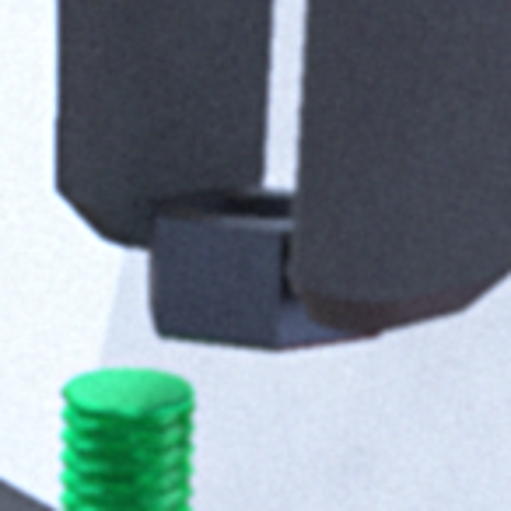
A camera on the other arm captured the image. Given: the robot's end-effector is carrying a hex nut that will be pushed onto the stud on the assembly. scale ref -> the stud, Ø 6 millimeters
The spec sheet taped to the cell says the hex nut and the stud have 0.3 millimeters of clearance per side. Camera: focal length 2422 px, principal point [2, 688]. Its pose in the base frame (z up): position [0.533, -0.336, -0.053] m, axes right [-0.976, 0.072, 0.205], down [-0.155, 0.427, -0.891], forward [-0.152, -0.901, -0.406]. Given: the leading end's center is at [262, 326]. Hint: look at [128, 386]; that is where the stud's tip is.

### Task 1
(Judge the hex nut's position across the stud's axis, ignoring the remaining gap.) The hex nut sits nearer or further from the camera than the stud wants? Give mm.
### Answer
Further, 2.9 mm.

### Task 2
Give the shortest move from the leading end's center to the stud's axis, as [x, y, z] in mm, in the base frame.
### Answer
[5.9, 2.0, -1.2]

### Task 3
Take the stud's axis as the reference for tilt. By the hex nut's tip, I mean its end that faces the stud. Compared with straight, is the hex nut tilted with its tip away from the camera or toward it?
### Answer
It's tilted with its tip toward the camera.

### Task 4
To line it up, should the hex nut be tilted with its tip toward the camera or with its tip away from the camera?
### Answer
Tilt it 4.6° with its tip away from the camera.

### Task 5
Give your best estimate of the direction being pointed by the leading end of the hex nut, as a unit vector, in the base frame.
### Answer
[-0.20, 0.08, -0.98]

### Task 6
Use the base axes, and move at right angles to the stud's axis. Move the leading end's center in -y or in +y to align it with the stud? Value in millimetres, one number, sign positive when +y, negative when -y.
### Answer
2.0

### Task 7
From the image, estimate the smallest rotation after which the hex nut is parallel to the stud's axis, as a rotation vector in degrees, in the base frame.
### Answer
[-5, 0, 1]

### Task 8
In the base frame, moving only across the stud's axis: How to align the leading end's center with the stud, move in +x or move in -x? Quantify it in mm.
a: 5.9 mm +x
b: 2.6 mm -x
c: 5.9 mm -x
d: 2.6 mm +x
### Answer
a
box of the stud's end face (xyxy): [59, 365, 197, 408]
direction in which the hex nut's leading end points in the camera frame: [0.00, 0.94, 0.35]
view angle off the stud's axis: 71.8°
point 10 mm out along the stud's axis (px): [133, 149]
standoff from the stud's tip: 1.9 mm
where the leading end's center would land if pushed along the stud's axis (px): [260, 368]
